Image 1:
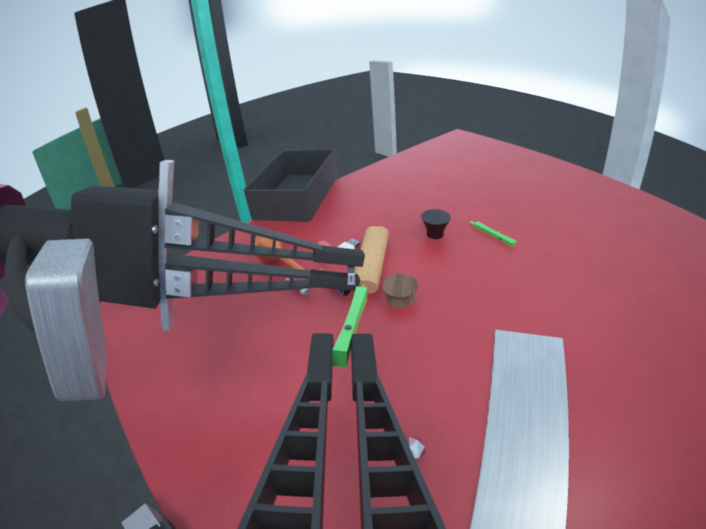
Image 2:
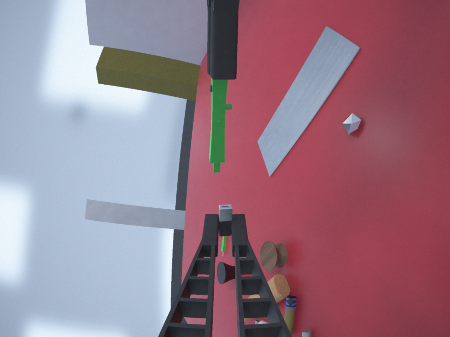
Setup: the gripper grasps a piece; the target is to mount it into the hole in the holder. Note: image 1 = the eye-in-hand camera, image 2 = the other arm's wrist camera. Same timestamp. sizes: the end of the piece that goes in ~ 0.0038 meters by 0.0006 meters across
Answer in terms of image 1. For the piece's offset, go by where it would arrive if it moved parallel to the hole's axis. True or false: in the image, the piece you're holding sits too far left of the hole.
False
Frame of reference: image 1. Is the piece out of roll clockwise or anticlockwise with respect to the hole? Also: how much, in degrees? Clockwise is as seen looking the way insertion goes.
Hard to tell from this view: probably between 4.0 deg clockwise and 33.0 deg anticlockwise. I'd look again from closer, or from another side.
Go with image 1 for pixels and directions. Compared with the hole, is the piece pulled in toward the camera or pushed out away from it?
Pulled in
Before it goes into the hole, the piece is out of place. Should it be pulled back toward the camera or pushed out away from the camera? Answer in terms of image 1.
Pushed out
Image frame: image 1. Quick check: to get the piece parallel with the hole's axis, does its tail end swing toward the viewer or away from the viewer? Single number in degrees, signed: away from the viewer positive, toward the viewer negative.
1.2
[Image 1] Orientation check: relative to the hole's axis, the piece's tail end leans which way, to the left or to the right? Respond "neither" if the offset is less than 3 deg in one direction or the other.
Left
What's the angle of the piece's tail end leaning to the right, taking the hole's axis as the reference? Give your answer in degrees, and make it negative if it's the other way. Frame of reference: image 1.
-10.6
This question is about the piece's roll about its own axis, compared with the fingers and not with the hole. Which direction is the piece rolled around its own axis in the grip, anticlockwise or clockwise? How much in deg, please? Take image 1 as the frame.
Unclear from this view: somewhere between 28.0 deg clockwise and 9.0 deg anticlockwise. I'd look again from closer, or from another side.
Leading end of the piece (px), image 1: (363, 286)
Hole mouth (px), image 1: (351, 279)
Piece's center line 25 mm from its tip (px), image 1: (356, 308)
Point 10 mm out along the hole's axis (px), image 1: (351, 286)
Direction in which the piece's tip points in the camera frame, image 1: [0.16, -0.36, 0.92]
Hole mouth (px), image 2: (225, 206)
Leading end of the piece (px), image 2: (216, 172)
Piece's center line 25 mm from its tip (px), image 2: (217, 133)
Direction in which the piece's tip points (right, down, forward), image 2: [-0.04, 0.77, 0.64]
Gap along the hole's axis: 19.6 mm
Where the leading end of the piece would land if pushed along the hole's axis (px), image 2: (216, 200)
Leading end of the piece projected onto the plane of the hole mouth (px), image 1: (362, 272)
